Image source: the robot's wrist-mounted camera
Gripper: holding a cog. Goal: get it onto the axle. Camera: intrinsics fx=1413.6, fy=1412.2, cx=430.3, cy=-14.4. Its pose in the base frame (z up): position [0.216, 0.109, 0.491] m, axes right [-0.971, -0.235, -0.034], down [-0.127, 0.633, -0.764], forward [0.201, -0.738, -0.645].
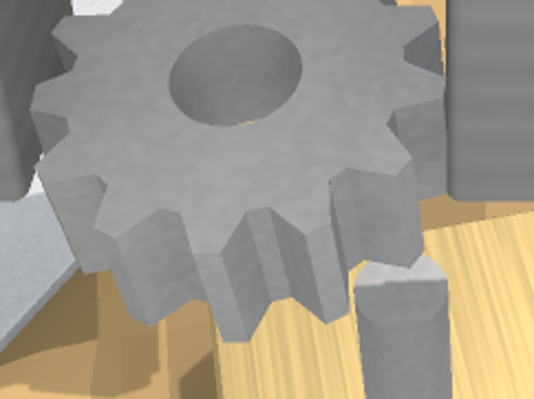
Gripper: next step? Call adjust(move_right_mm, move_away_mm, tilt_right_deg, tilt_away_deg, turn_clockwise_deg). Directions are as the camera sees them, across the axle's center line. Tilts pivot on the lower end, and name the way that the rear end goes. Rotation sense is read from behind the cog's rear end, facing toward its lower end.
adjust(7.5, 0.1, 3, 5, 0)

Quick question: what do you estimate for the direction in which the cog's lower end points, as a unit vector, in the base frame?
[-0.02, -0.10, -0.99]

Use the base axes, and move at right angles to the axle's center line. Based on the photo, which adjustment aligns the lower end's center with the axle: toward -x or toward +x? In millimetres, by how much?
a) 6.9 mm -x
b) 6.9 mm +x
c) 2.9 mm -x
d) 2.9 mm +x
a

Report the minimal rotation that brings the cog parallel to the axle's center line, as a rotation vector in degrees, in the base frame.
[6, -1, 0]

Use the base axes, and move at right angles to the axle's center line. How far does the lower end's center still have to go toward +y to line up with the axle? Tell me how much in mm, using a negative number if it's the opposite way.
-2.9

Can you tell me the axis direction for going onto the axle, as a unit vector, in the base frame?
[0.00, 0.00, -1.00]

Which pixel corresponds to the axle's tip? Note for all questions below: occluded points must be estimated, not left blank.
(400, 288)

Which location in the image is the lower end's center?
(260, 167)

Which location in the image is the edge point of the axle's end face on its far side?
(394, 251)

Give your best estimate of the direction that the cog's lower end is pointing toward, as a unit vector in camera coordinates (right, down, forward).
[0.07, 0.70, 0.71]

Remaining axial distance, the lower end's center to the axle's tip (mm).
12.7 mm

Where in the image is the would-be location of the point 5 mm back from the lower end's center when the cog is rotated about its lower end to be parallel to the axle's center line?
(249, 105)

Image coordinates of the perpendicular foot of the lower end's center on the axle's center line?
(390, 149)

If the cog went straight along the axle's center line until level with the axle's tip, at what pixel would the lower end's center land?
(282, 305)
